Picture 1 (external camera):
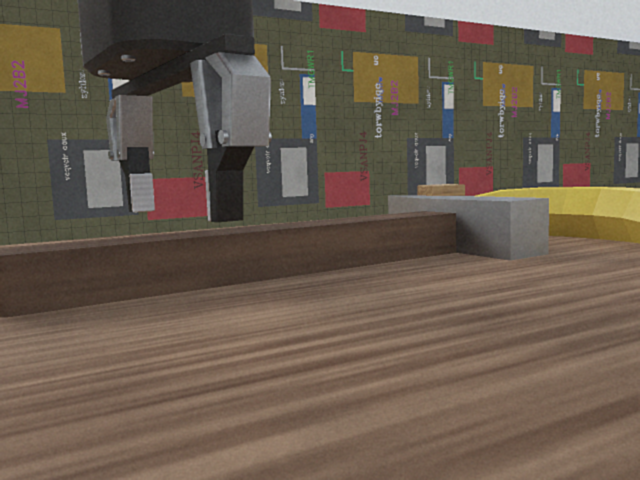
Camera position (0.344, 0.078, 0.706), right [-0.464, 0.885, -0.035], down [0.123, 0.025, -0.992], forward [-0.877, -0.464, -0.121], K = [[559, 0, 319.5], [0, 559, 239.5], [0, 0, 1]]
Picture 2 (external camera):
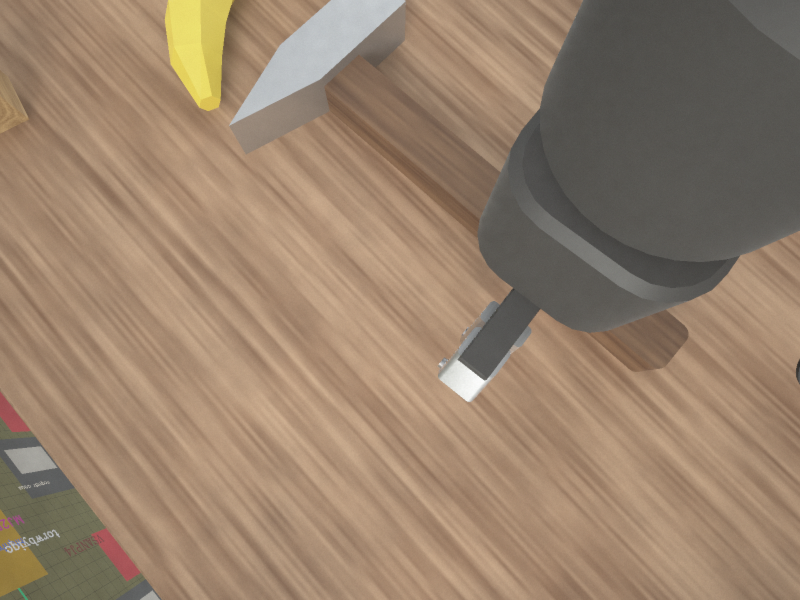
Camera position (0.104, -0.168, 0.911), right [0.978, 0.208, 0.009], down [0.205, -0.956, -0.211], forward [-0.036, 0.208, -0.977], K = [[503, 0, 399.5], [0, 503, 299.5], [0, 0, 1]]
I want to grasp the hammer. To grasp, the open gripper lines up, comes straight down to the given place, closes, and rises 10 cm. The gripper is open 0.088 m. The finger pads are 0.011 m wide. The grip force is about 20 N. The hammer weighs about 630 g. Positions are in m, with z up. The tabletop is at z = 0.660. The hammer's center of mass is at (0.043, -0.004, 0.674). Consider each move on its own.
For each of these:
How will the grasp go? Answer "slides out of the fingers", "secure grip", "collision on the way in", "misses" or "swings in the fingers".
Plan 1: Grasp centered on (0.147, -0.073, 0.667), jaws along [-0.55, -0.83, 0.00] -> swings in the fingers
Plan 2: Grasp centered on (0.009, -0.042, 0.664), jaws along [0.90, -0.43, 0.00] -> collision on the way in
